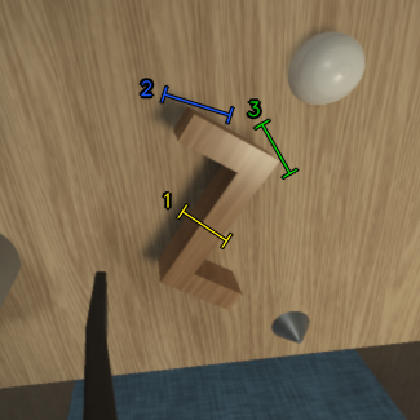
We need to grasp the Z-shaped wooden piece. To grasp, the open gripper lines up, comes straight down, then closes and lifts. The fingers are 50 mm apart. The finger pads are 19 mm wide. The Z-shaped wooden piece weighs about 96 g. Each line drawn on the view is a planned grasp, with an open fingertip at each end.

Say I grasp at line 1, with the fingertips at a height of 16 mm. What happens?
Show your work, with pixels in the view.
Open fingertips: (182, 211) and (226, 240)
Way in: clear.
The fingers overlap it by 14 mm from their tips.
Width at the pads: 23 mm
Once gripped, the pads press on it head-on.
Weight: about 96 g
Center of mass: (209, 217), 9 mm horizontally from the middle of where it's gripped
The pads can hold that.
Answer: It's held firmly, and lifts cleanly.
